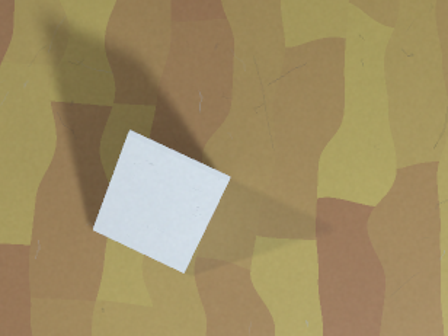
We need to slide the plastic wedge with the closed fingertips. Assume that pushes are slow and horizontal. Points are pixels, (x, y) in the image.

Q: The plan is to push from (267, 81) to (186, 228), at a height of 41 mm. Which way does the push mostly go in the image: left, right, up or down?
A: down

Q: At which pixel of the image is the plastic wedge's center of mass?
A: (165, 191)

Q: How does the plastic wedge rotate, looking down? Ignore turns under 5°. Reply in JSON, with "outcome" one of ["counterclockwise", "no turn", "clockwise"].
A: {"outcome": "clockwise"}
